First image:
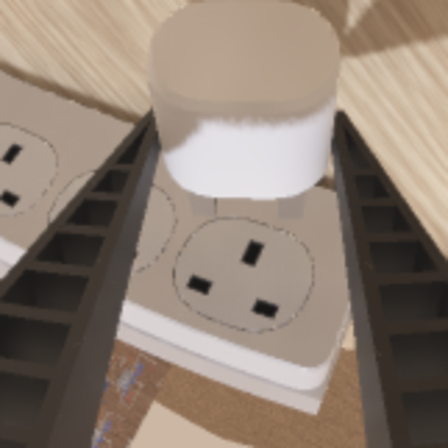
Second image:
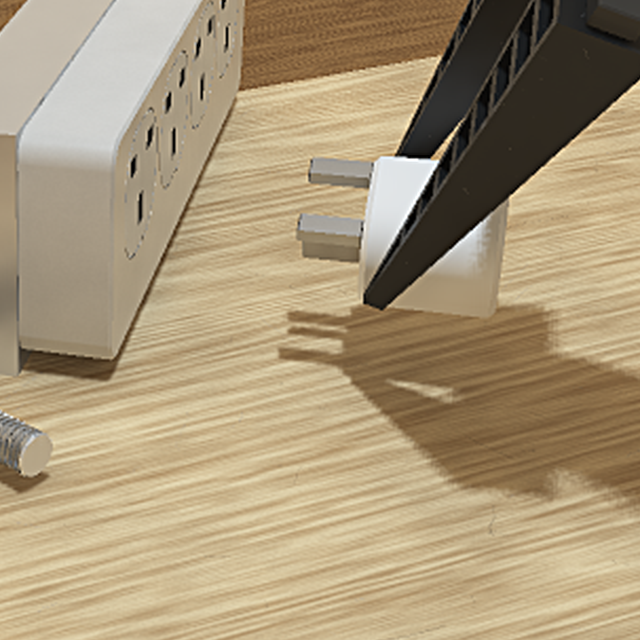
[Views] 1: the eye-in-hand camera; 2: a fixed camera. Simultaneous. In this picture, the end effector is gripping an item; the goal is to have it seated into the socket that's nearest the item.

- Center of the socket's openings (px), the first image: (243, 272)
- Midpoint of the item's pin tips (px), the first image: (248, 181)
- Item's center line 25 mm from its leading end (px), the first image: (246, 125)
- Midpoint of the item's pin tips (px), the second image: (303, 223)
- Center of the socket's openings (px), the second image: (141, 182)
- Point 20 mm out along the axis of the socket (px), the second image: (213, 189)
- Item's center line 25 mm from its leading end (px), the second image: (397, 232)
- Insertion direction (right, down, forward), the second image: [-0.95, -0.12, 0.30]
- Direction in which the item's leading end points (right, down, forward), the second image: [-0.95, -0.11, 0.30]
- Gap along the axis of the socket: 44.9 mm
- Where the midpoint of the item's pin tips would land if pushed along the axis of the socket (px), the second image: (140, 206)
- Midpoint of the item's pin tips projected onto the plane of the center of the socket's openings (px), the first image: (251, 252)
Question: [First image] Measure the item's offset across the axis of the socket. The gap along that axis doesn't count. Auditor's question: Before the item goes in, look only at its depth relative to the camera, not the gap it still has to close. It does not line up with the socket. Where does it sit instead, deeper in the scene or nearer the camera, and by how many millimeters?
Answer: Deeper in the scene, 6.8 mm
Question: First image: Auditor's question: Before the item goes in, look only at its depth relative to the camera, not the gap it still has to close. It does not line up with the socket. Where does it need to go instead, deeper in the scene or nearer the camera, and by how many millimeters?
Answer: Nearer the camera, 6.8 mm
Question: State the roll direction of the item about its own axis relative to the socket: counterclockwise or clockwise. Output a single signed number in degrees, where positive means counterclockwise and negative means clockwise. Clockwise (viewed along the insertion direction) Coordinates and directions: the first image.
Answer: 20
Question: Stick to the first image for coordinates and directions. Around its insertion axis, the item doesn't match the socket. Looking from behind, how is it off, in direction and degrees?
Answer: Counter-clockwise by 20°
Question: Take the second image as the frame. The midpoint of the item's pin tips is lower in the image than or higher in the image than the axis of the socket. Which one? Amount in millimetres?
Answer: 6.7 mm lower
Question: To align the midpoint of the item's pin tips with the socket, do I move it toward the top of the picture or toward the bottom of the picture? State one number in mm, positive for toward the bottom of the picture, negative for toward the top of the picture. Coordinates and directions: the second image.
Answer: -6.7
